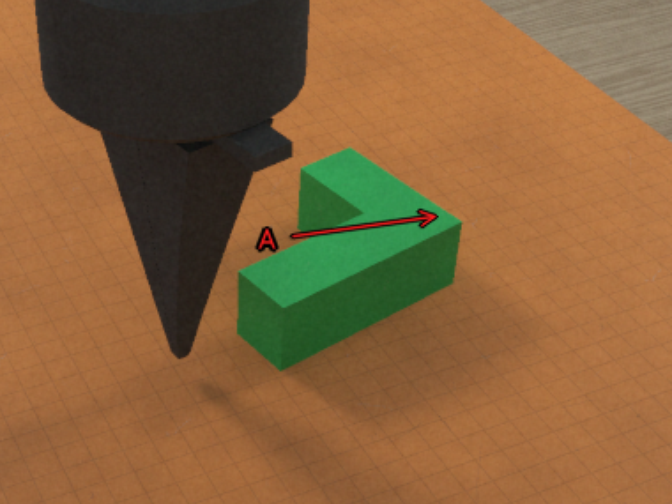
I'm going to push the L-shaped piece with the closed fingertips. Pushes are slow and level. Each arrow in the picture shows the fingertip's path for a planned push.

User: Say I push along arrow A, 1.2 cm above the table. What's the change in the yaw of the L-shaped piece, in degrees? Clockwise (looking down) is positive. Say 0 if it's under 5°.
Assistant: 46
